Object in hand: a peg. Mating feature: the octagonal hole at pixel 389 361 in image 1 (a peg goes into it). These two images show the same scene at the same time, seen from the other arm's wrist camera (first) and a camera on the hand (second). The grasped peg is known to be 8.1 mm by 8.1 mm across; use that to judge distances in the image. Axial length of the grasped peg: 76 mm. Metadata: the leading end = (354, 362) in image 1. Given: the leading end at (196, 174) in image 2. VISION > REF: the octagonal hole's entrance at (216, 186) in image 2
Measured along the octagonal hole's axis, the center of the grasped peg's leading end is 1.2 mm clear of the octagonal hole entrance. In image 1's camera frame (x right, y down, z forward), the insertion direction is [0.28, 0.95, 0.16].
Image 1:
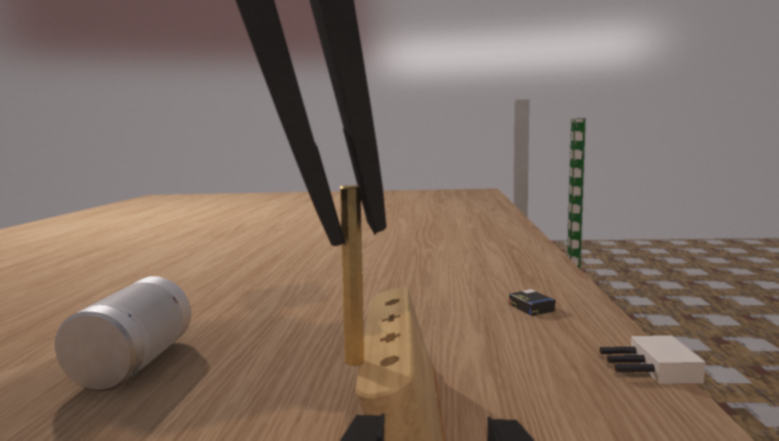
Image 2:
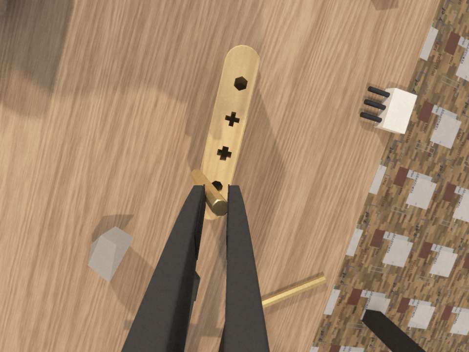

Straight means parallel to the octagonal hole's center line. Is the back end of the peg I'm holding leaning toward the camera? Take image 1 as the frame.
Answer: Yes.

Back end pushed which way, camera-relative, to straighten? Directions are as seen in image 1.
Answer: Away from the camera.

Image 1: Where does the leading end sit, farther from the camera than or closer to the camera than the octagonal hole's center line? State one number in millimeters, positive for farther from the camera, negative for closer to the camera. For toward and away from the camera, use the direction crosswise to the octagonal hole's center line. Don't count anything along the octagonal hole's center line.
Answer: 8

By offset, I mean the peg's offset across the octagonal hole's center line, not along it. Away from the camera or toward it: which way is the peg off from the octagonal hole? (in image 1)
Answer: away

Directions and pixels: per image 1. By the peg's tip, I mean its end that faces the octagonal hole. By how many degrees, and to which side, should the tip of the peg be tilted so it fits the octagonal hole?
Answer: 15° to the right

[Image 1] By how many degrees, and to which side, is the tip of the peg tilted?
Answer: 15° to the left
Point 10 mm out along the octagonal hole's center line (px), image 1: (382, 339)
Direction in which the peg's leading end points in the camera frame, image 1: [0.01, 0.98, 0.17]
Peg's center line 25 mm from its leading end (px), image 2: (202, 183)
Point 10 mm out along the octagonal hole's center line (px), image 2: (215, 189)
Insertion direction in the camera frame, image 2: [0.00, -0.15, 0.99]
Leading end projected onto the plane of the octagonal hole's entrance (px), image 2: (196, 174)
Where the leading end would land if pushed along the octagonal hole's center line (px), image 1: (355, 364)

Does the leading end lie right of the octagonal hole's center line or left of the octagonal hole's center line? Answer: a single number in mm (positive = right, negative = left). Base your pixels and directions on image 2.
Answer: -14

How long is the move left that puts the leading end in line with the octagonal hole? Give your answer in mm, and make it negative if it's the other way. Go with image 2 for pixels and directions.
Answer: -14

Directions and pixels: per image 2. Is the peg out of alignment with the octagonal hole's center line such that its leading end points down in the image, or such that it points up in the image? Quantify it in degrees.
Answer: 4° up
